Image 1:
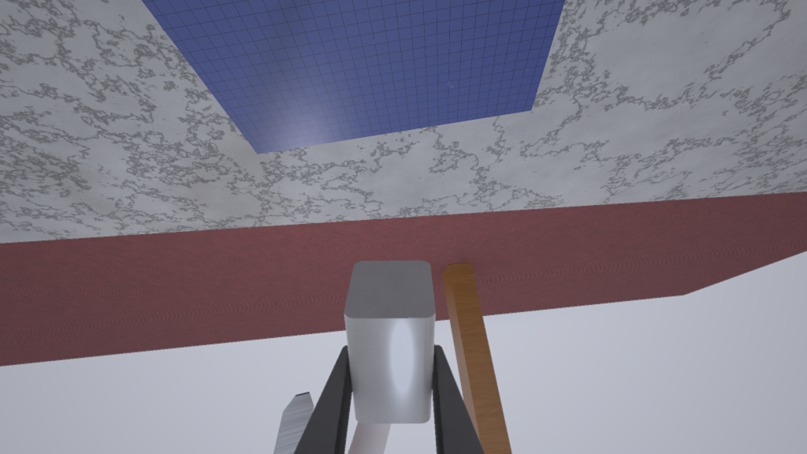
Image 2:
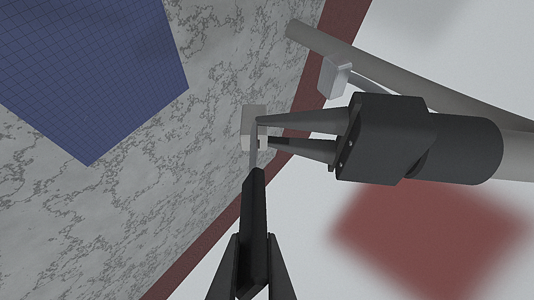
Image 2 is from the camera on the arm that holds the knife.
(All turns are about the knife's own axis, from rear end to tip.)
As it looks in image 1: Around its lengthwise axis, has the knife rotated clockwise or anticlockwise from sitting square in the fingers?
Anticlockwise
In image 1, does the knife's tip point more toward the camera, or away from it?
Toward
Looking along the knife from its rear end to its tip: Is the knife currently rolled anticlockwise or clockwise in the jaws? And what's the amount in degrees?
Clockwise, 29°
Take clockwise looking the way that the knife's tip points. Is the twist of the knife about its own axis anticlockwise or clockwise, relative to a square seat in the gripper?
Clockwise
